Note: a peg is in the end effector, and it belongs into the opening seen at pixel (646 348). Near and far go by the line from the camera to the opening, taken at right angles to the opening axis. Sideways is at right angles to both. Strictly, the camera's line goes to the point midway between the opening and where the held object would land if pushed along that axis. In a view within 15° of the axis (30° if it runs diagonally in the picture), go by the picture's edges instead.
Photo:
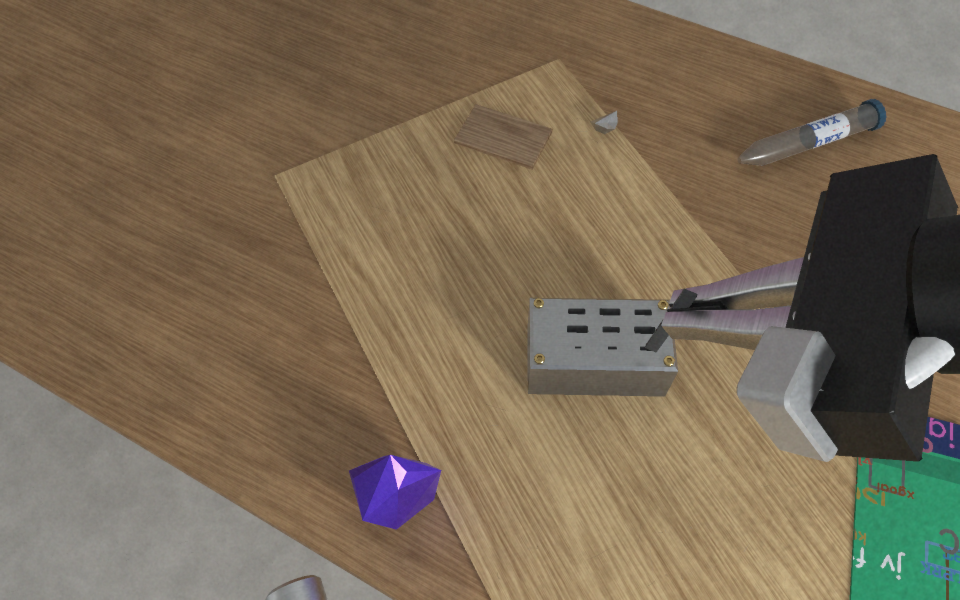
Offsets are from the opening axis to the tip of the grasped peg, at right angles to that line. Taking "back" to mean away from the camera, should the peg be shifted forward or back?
back
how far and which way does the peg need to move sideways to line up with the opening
2.4 mm left
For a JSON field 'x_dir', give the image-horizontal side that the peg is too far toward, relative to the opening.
right
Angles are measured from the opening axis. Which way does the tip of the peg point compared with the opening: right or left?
Left
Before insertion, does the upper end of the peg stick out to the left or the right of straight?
right
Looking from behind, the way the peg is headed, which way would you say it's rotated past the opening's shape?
Clockwise.
